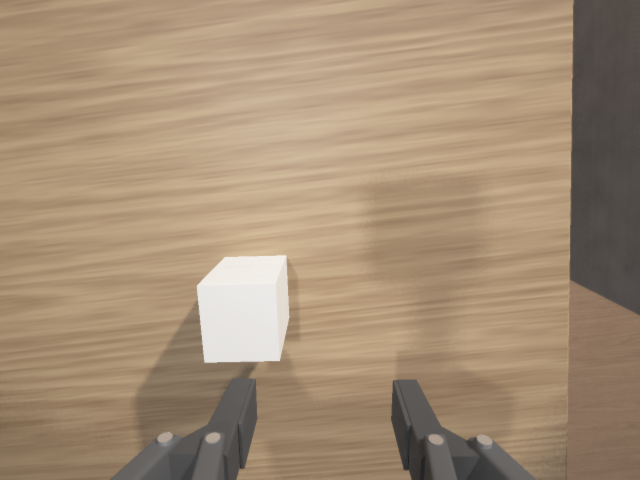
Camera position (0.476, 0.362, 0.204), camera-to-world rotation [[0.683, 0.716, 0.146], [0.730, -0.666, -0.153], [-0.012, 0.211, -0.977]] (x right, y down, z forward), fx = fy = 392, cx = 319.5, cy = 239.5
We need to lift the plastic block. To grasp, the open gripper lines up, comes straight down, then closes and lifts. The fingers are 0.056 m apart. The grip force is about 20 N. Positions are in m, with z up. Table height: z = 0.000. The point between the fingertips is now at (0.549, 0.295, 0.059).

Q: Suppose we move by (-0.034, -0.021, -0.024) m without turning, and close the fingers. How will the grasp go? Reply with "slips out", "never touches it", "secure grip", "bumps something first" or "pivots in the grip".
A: secure grip

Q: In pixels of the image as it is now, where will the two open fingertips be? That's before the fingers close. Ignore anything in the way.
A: (182, 347) and (301, 347)
